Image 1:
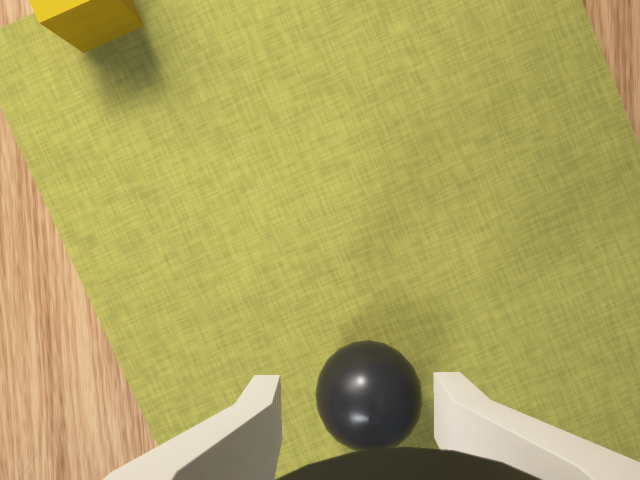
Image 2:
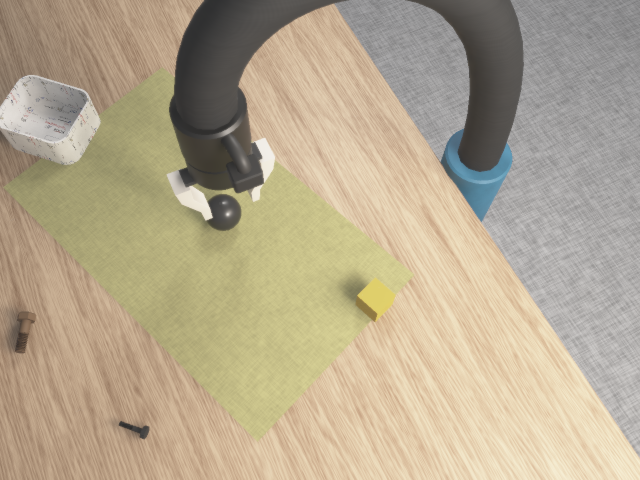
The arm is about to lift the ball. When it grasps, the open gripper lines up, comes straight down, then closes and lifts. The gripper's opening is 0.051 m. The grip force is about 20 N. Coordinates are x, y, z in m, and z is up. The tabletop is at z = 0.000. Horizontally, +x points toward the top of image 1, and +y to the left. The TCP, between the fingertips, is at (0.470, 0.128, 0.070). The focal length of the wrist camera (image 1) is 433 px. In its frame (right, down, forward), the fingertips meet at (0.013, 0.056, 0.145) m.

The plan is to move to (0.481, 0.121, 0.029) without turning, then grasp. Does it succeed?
No.
